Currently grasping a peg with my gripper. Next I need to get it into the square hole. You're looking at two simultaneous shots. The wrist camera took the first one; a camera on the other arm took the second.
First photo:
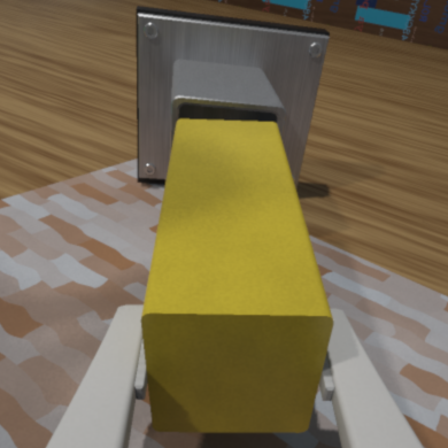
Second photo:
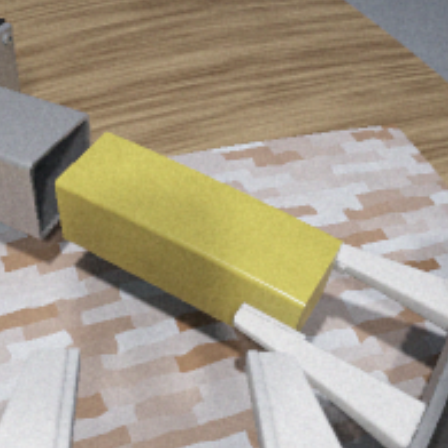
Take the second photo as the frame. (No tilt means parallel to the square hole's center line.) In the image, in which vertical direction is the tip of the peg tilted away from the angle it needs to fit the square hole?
Up
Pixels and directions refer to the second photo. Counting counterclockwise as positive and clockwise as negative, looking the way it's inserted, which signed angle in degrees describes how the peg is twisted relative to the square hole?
4°
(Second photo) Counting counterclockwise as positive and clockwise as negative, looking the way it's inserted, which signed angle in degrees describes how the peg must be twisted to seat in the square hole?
-4°
